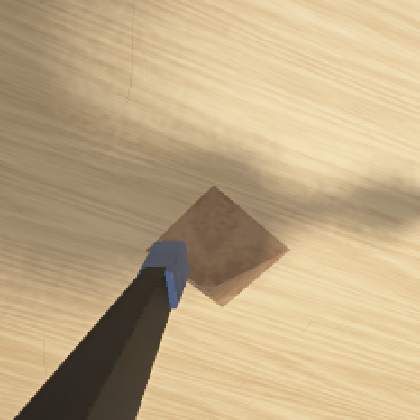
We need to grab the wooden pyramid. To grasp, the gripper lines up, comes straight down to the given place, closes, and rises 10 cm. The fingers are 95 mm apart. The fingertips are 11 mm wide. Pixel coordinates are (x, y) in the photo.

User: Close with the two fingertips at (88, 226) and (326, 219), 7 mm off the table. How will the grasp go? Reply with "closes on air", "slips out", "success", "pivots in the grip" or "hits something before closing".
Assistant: slips out
